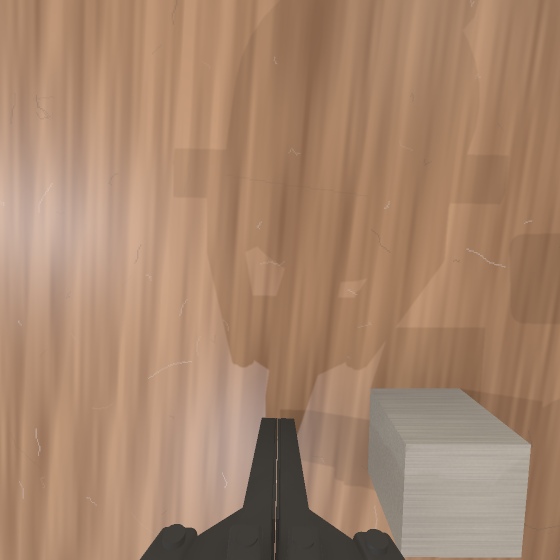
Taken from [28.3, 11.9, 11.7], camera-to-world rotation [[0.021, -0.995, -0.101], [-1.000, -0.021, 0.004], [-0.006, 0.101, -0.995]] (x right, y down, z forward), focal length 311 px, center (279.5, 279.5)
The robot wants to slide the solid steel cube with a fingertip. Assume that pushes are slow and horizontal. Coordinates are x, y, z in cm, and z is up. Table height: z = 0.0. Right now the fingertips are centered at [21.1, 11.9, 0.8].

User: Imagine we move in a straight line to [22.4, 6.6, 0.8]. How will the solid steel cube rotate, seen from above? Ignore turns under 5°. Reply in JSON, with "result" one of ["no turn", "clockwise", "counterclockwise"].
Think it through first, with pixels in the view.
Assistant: The push goes from [277, 442] to [423, 412].
In the view, it goes mostly right.
The center of mass is at [434, 460]. Projected to the push's height, it's at [422, 443].
The push's line passes above the center of mass.
Pushing right, above the center of mass, turns it clockwise.
Answer: {"result": "clockwise"}
